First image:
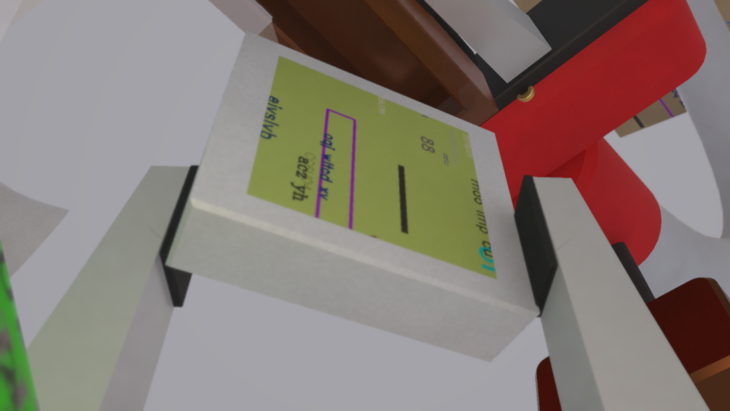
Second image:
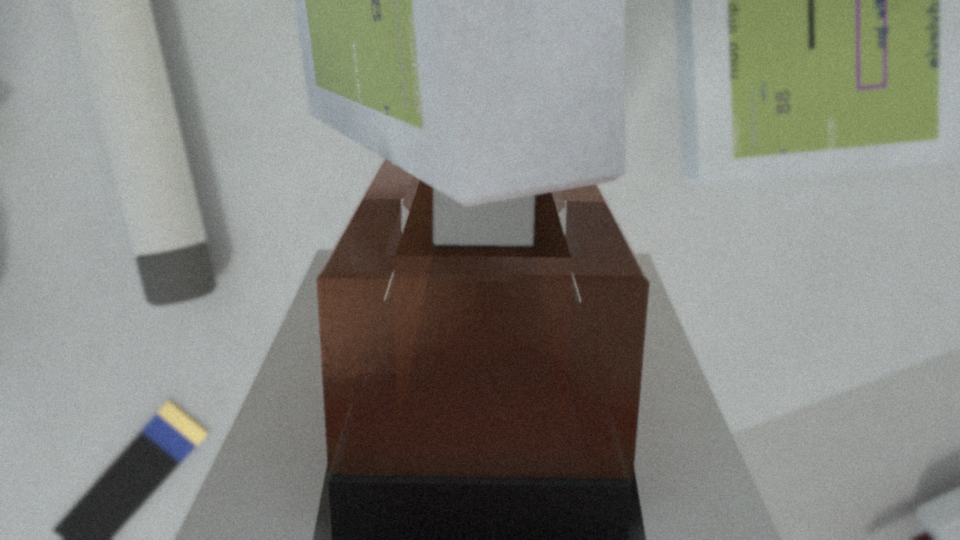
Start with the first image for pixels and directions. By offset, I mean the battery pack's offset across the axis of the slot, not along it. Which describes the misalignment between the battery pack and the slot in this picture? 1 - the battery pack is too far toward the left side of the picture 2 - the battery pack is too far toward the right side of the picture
2

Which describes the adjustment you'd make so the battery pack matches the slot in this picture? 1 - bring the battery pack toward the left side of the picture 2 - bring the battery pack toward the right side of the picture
1

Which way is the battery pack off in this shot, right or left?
It's off to the right.

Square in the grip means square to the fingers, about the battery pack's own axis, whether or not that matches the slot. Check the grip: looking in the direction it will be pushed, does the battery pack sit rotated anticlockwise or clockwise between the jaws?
It sits rotated clockwise between the jaws.

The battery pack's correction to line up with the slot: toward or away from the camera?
Toward

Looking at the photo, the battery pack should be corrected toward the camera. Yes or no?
Yes

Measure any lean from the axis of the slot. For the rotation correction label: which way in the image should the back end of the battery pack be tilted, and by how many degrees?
Right, 3°

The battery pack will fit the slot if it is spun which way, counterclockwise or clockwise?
clockwise

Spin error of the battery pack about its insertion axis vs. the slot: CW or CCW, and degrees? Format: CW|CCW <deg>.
CCW 23

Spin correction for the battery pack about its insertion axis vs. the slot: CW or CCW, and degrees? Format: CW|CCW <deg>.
CW 23

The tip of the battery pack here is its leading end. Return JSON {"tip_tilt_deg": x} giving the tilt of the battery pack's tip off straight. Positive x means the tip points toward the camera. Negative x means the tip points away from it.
{"tip_tilt_deg": 3}

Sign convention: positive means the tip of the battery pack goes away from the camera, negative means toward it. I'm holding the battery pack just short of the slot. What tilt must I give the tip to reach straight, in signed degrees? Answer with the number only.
3

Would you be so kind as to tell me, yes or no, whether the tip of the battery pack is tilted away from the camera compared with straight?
No
